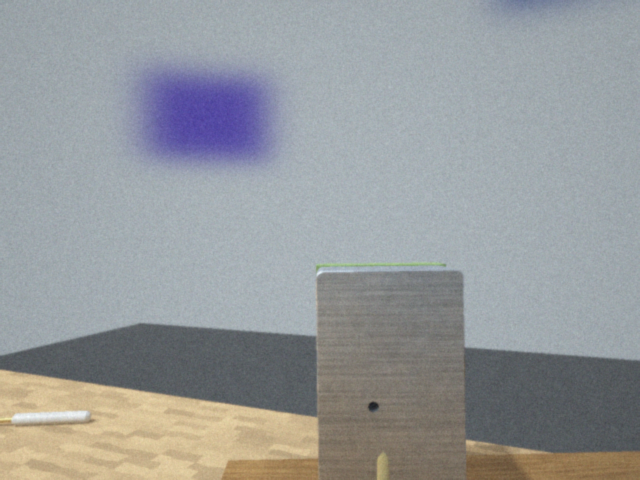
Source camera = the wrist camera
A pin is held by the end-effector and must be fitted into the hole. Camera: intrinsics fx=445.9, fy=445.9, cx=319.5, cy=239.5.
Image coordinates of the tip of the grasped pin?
(383, 452)
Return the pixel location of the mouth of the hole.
(373, 407)
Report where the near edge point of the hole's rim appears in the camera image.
(372, 401)
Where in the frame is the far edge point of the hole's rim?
(374, 412)
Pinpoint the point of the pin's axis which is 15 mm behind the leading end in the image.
(383, 474)
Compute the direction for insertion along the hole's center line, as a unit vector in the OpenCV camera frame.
[0.01, 0.00, 1.00]
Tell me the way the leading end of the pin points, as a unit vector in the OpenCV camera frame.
[0.14, 0.01, 0.99]
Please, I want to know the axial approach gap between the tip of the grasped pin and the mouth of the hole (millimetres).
31.2 mm
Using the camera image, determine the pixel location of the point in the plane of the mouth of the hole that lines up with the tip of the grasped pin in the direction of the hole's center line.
(373, 416)
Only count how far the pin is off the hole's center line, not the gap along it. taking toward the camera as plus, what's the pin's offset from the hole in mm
-4.0 mm
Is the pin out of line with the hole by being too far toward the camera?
No
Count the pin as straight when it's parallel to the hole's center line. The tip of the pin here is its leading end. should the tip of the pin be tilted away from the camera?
no
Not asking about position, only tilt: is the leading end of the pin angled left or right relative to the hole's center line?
right
